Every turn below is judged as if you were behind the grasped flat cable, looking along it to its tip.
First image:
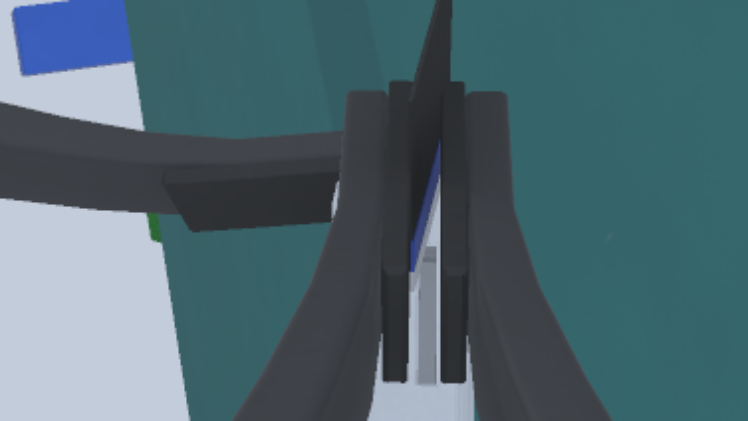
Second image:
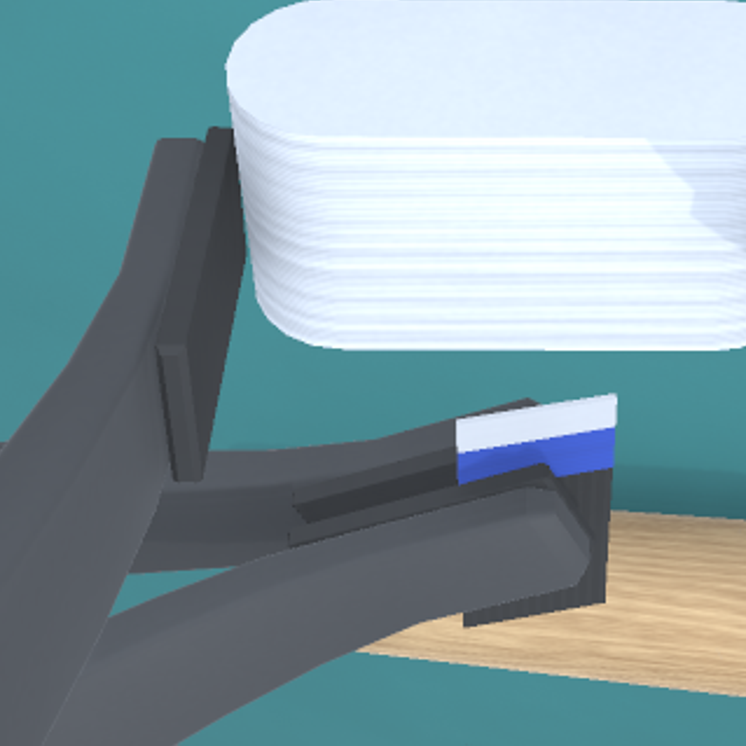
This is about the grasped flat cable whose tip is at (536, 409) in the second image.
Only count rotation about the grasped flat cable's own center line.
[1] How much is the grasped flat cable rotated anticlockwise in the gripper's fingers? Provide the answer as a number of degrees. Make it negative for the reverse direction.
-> -12

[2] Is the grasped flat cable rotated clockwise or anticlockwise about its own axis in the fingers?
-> clockwise

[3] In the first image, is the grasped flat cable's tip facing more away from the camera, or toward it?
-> away
